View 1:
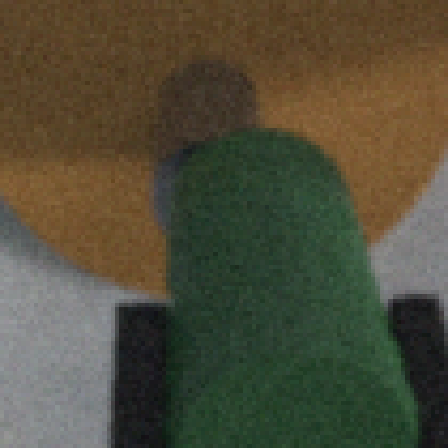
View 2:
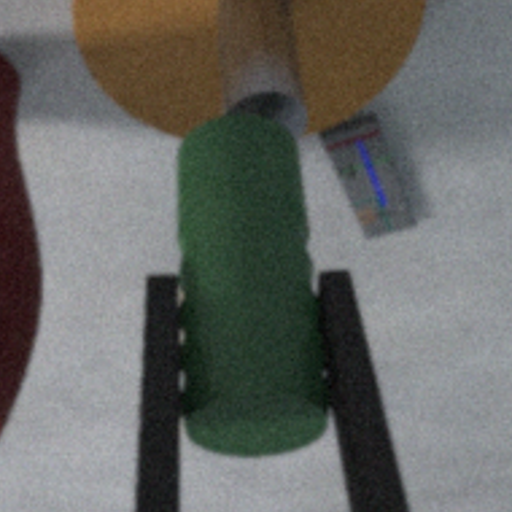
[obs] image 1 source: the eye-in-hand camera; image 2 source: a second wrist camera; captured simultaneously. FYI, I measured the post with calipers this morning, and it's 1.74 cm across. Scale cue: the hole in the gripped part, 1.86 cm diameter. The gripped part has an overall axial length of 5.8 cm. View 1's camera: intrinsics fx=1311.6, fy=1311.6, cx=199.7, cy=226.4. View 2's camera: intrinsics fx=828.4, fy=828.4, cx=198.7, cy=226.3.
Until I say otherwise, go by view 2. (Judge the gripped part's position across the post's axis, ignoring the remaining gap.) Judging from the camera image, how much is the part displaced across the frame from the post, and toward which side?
6 mm toward the left
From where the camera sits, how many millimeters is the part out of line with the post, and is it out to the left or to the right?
6 mm, to the left
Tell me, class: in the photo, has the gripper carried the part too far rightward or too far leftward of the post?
It has carried it too far leftward.
